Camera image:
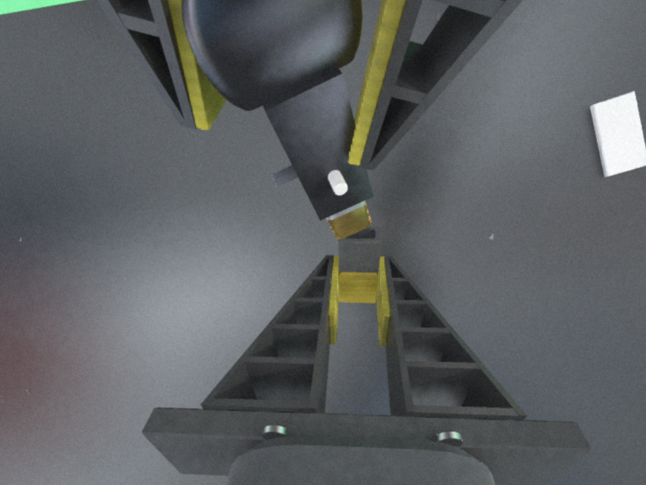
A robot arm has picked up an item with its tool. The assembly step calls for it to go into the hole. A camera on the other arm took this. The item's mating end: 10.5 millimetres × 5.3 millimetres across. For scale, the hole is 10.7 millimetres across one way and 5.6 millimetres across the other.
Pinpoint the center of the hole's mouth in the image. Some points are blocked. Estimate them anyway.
(360, 233)

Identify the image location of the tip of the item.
(351, 226)

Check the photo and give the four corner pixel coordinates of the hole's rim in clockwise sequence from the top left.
(344, 228), (375, 229), (376, 238), (344, 238)

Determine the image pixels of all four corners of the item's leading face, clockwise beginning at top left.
(332, 227), (365, 212), (372, 225), (338, 240)

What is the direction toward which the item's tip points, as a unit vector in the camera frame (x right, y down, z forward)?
[0.27, 0.47, 0.84]

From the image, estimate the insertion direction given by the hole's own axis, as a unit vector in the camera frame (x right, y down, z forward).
[0.01, 0.71, 0.71]

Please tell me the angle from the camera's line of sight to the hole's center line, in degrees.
54

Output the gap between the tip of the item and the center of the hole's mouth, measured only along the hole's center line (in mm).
13.7

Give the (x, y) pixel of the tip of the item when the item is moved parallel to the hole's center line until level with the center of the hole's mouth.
(351, 264)

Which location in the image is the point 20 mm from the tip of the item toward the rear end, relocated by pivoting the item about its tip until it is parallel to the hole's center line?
(353, 152)

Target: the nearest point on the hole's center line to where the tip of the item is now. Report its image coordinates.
(361, 197)

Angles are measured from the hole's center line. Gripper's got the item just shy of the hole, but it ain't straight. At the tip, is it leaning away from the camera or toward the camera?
Away

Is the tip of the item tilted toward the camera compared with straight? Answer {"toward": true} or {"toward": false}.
{"toward": false}

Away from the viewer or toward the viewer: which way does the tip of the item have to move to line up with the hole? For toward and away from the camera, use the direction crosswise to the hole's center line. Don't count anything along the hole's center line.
Away

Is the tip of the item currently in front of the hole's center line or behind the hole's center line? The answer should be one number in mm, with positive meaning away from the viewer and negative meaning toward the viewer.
-15.8

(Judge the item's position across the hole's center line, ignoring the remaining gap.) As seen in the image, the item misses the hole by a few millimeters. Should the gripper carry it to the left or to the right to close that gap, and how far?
To the right, 2.5 mm

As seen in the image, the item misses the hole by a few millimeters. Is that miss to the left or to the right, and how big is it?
To the left, 2.5 mm

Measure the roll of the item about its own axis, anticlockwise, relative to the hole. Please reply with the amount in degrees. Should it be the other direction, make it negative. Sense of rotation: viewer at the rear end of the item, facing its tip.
18

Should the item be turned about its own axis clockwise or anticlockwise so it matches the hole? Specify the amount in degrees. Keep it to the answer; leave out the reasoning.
18 deg clockwise

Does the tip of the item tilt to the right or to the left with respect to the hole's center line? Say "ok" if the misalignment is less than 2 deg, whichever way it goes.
Right

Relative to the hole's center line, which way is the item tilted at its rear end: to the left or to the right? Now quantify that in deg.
14 deg left

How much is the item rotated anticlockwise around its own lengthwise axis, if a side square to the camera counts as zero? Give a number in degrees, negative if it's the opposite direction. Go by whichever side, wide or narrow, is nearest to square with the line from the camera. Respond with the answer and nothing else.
3

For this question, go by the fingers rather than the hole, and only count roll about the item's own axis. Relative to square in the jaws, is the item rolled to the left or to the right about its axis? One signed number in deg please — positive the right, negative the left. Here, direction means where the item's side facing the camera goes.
26

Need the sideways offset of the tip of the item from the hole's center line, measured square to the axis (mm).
16.0
